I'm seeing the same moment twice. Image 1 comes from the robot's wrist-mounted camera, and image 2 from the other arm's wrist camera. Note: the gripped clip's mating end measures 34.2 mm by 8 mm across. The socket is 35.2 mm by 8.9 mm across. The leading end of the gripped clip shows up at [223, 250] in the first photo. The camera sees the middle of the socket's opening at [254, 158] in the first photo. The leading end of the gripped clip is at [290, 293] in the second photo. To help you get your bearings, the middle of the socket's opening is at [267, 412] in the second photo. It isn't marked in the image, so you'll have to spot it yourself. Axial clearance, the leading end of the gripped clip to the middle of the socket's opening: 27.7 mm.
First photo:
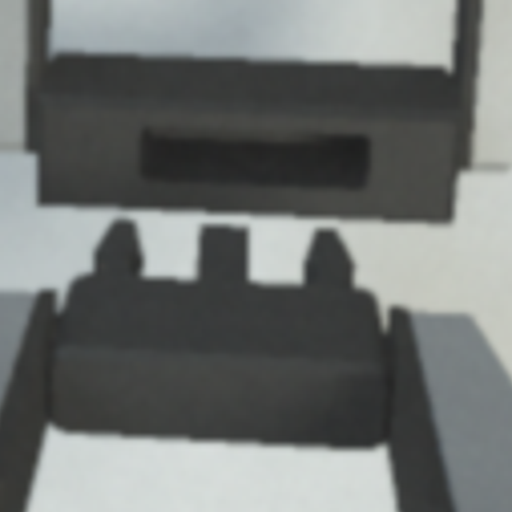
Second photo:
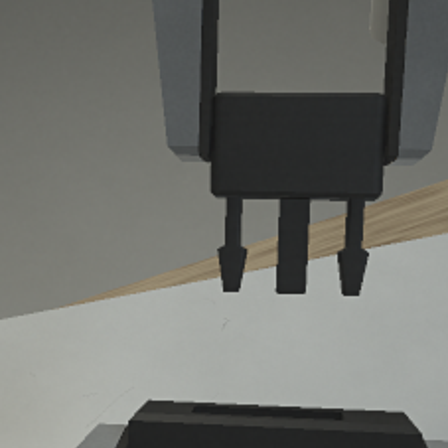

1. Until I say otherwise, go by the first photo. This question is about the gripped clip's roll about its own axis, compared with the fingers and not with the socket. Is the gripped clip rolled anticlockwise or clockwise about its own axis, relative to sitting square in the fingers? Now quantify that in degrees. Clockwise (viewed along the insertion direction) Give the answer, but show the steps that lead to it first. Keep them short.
Across its leading end, its midline runs from [111, 244] to [337, 255]
Square in the fingers, that would run from [111, 244] to [337, 255]
So it's rolled about 0°
Answer: 0°
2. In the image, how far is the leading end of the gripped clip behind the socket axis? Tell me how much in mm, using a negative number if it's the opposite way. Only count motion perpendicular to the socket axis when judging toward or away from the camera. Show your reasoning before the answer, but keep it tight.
The first photo: leading end at [223, 250], socket at [254, 158]
The second photo: leading end at [290, 293], socket at [267, 412]
Let g be the gap along the axis, d the offset away from the first photo's camera, and s the offset to the right in the first photo
s ≈ -4.2 mm
In the first photo it looks 12.4 mm out along the axis: 0.33 g + 0.94 d + 0.03 s = 12.4
In the second photo it looks 27.9 mm out along the axis: 0.98 g + 0.2 d = 27.9
Solving: g = 27.7 mm, d = 3.6 mm
Answer: 3.6
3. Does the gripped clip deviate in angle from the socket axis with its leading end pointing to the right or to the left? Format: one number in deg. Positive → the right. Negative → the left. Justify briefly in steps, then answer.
Leading end at [223, 250]
30 mm back along its center line: [219, 348]
If it were straight, that would be at [219, 350]
The difference has a component of 0.3 px to the right
At about 8.5 px/mm, that's 0.3 / 8.5 = 0.0 mm
Its back end leans asin(0.0 / 30) = 0° that way
Answer: 0
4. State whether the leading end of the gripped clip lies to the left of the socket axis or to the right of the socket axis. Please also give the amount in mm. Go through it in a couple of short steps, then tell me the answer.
Leading end at [223, 250], socket at [254, 158]
Gap along the axis ≈ 27.7 mm
Pushed straight in, it lands at [226, 179]
Its miss has a component of 27.3 px to the left
Scale that way ≈ 6.54 px/mm
Offset = 27.3 / 6.54 = 4.2 mm
Answer: Left, 4.2 mm
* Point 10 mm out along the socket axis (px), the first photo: [254, 181]
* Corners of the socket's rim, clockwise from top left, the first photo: [140, 125], [372, 135], [368, 190], [139, 180]
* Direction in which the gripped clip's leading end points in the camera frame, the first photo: [0.09, -0.35, 0.93]
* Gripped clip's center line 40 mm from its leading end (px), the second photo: [298, 113]
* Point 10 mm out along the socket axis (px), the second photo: [269, 370]
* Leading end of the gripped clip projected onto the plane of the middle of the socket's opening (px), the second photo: [285, 410]
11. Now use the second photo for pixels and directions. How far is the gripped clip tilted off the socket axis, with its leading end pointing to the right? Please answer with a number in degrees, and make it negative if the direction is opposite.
0
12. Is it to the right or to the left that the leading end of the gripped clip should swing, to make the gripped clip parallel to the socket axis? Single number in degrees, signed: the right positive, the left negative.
0
